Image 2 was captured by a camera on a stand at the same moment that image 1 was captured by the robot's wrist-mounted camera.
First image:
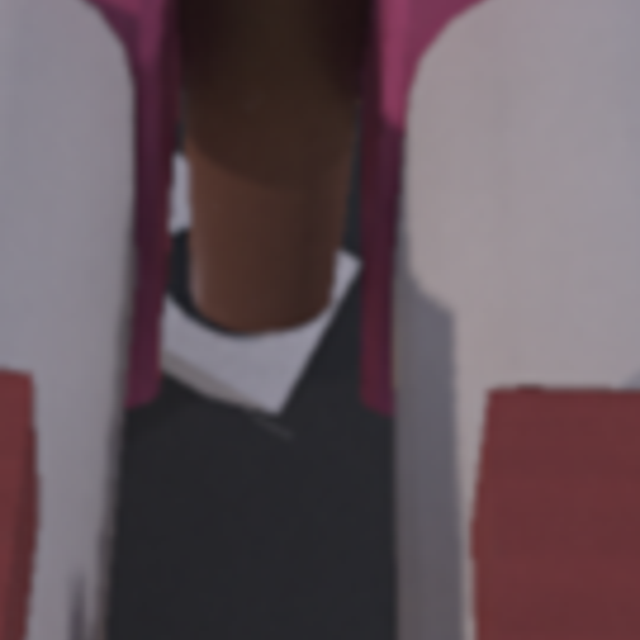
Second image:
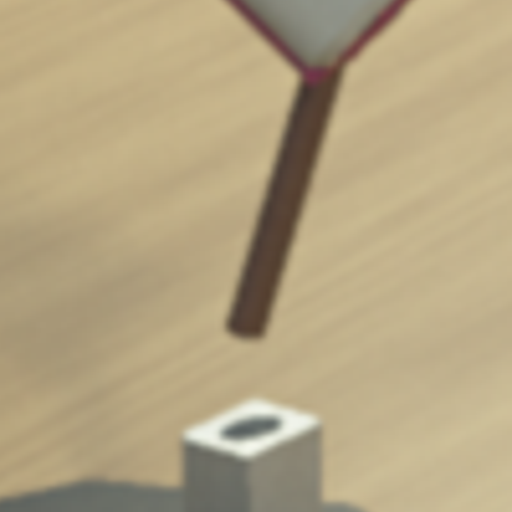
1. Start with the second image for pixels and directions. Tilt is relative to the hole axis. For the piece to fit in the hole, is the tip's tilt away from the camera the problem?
No

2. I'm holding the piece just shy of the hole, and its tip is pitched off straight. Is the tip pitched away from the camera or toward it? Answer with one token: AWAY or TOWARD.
TOWARD

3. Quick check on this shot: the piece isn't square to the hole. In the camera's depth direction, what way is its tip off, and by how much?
Toward the camera, 8°

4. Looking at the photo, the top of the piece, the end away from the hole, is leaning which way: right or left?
right
